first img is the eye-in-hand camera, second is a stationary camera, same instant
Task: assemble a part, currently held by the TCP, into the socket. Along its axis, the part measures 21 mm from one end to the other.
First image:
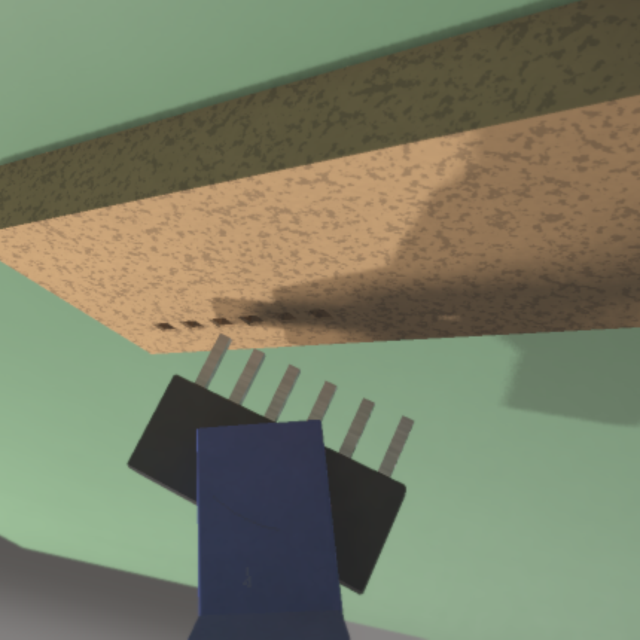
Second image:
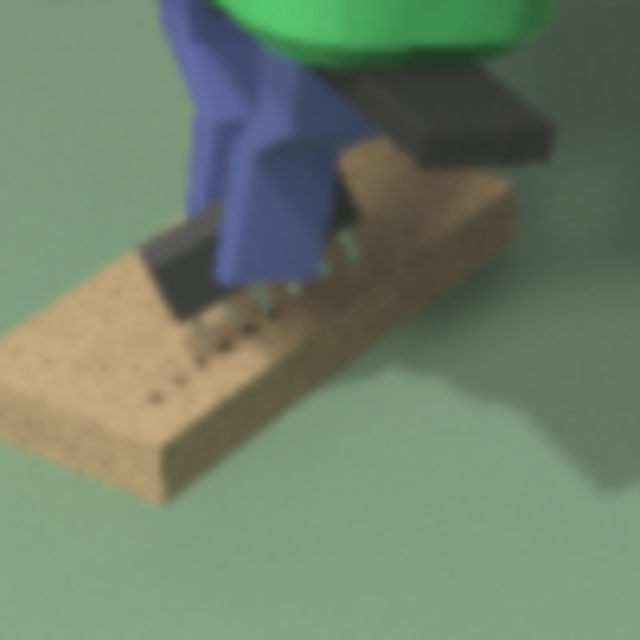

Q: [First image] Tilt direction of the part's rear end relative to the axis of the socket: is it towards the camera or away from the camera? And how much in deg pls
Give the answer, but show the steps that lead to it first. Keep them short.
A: If it were straight, the part would be seen about 71° from end-on
It's seen about 78° from end-on
Its rear end leans 78 - 71 = 7° away from the camera, so its leading end points towards the camera
Answer: 7° away
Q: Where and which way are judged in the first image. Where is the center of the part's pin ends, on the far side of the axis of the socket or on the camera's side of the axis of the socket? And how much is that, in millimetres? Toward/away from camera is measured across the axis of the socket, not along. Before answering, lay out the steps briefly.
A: The first image: leading end at (313, 376), socket at (237, 321)
The second image: leading end at (280, 298), socket at (215, 354)
Let g be the gap along the axis, d the offset away from the first image's camera, and s the offset to the right in the first image
s ≈ 11.0 mm
In the first image it looks 4.8 mm out along the axis: 0.93 g + 0.36 d - 0.02 s = 4.8
In the second image it looks 7.1 mm out along the axis: 0.83 g - 0.54 d + 0.1 s = 7.1
Solving: g = 6.1 mm, d = -1.8 mm
Answer: 1.8 mm to the camera's side
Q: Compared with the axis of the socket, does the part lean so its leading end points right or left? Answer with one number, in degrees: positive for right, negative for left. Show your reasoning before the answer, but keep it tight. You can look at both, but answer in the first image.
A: Leading end at (313, 376)
10 mm back along its center line: (279, 446)
If it were straight, that would be at (301, 452)
The difference has a component of 22.4 px left
At about 8.18 px/mm, that's 22.4 / 8.18 = 2.7 mm
Its rear end leans asin(2.7 / 10) = 16° that way, so its leading end points right
Answer: 16
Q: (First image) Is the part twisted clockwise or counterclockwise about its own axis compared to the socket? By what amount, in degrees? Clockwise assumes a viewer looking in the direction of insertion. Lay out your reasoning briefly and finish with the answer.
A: Across its leading end, its midline runs from (221, 334) to (414, 421)
Matched to the socket, that would run from (237, 352) to (403, 405)
So it's rolled about 27° clockwise
Answer: 27° clockwise
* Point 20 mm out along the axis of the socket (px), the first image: (208, 468)
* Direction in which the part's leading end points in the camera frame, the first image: [0.47, -0.84, 0.26]
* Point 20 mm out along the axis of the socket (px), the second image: (204, 242)
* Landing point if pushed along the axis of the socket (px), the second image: (283, 332)
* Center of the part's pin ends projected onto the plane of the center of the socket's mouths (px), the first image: (319, 332)
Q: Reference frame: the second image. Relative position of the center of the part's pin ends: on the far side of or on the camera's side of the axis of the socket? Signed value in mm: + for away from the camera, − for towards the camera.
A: 3.8
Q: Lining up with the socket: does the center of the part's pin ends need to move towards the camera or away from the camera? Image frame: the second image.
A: Towards
